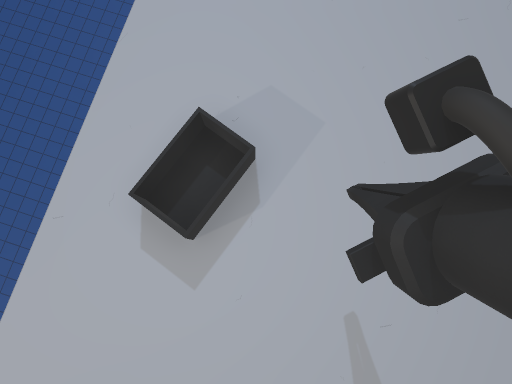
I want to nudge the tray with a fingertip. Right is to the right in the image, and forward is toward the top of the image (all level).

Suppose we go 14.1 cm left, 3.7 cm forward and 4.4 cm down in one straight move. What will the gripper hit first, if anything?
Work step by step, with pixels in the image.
Path of the gripper's tip: (353, 190) to (198, 161)
Height above the table: 9.8 cm to 5.3 cm
Nothing is in the way.
Answer: Nothing
